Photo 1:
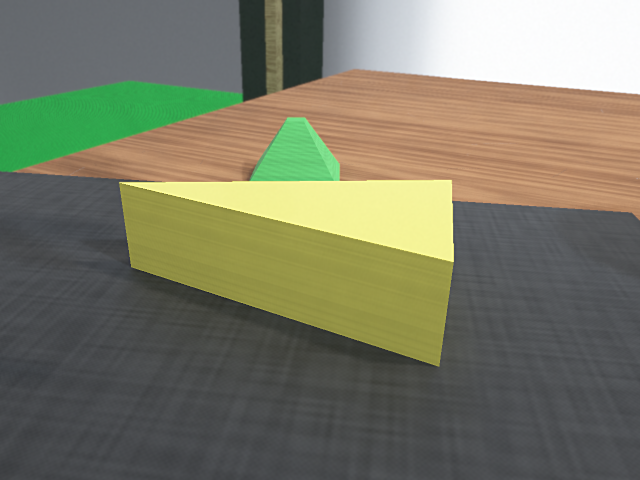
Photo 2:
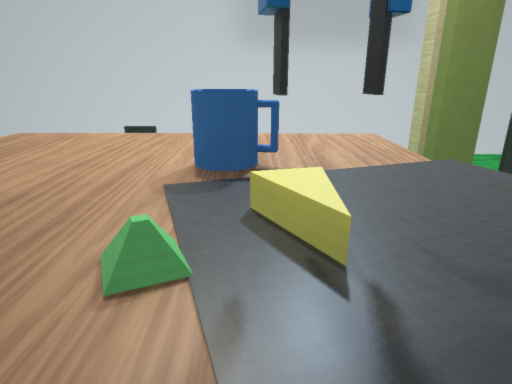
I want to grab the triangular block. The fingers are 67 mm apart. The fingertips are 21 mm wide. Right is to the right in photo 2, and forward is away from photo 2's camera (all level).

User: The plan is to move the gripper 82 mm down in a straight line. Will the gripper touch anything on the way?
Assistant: Yes.
